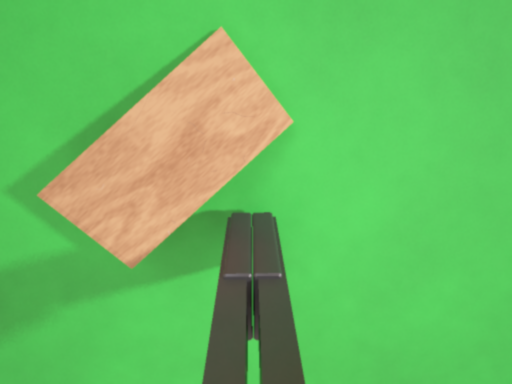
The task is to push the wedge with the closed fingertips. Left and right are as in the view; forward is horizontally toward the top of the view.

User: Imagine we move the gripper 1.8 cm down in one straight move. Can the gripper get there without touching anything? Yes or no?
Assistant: No

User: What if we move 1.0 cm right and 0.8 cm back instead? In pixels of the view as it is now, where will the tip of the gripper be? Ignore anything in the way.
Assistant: (277, 254)
